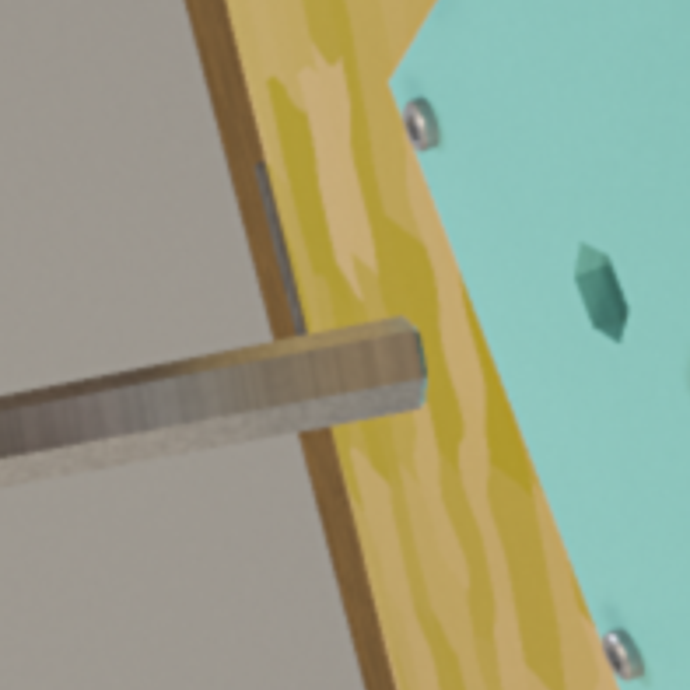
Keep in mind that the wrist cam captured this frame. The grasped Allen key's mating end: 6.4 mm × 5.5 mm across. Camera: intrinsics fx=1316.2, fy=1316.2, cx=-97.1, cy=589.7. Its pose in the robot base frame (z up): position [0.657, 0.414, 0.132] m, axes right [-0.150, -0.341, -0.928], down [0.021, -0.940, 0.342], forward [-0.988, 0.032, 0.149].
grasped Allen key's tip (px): (417, 361)
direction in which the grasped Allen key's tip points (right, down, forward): [0.97, -0.17, -0.18]

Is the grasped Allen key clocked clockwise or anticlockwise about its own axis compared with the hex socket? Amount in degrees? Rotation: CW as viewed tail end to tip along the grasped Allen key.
anticlockwise, 3°

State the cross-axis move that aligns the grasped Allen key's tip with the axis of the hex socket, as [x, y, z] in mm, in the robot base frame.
[0.1, 0.0, 0.0]
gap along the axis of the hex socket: 12.0 mm

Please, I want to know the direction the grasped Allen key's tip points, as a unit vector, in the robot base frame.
[0.03, -0.18, -0.98]
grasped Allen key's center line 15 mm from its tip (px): (187, 405)

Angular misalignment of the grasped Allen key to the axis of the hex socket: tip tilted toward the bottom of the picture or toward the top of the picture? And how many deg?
down, 10°

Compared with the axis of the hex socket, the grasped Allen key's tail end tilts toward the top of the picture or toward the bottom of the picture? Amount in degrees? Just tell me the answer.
up, 10°
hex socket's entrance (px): (600, 292)

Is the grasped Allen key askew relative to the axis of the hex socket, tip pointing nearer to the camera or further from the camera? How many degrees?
nearer, 2°

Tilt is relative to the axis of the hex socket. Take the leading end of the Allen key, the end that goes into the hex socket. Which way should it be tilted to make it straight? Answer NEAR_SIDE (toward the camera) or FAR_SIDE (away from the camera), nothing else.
FAR_SIDE
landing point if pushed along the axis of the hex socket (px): (600, 293)
